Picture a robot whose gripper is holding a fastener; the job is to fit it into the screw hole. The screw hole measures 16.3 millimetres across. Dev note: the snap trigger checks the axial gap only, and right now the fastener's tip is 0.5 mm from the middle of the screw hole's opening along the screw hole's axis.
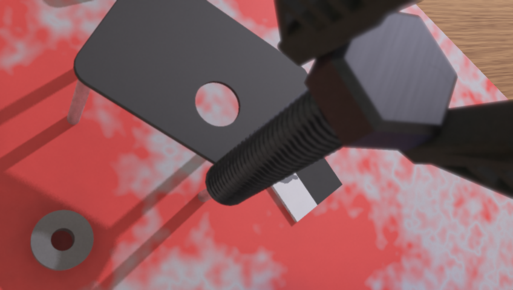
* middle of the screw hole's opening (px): (218, 103)
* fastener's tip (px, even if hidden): (227, 183)
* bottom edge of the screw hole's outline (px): (217, 126)
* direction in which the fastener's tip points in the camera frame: [-0.40, 0.29, 0.87]
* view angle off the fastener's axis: 25°
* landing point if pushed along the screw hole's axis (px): (226, 183)
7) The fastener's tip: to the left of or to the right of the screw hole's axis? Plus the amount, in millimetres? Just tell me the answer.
right, 3.6 mm
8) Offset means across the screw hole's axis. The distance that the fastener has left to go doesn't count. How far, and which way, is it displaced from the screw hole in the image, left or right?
3.6 mm right
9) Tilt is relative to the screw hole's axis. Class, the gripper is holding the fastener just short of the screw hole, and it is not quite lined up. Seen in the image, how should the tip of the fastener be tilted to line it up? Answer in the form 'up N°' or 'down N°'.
up 3°
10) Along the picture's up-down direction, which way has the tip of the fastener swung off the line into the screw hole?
Downward
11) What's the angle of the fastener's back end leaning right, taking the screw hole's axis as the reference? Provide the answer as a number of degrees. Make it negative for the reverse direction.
0
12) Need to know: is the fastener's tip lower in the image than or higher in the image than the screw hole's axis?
lower
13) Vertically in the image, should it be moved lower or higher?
Higher
